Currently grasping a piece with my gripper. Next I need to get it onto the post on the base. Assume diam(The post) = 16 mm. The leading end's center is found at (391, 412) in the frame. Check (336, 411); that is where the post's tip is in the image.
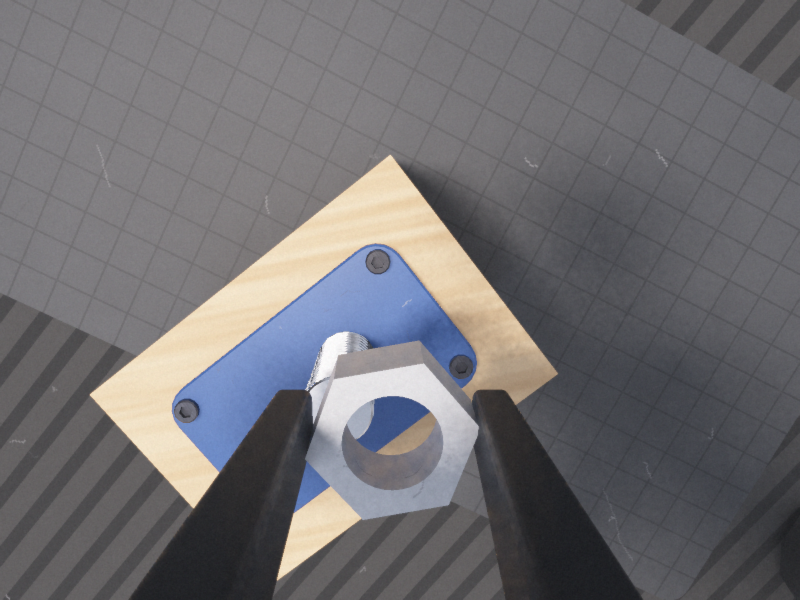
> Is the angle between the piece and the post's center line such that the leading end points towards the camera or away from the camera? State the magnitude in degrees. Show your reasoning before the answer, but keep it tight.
If it were straight, the piece would be seen about 20° from end-on
It's seen about 22° from end-on
Its tail end leans 22 - 20 = 2° away from the camera, so its leading end points towards the camera
So: Towards, 2 deg
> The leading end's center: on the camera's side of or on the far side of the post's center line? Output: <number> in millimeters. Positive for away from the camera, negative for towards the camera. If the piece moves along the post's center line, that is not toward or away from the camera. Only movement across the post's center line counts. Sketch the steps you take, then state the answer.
Leading end at (391, 412), post at (336, 411)
Gap along the axis ≈ 20.0 mm
Pushed straight on, it lands at (390, 380)
Its miss has a component of 35.6 px towards the camera
Scale that way ≈ 4.51 px/mm
Offset = 35.6 / 4.51 = 7.9 mm
So: -7.9
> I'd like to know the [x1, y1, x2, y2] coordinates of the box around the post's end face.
[302, 379, 370, 443]
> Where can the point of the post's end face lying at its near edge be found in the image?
(339, 379)
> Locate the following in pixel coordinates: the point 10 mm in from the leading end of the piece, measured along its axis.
(392, 434)
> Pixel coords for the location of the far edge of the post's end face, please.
(334, 443)
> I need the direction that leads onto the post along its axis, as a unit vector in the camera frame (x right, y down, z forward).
[-0.02, -0.19, 0.98]
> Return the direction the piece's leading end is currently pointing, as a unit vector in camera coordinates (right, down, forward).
[-0.03, -0.23, 0.97]
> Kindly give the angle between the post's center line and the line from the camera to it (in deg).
20 deg
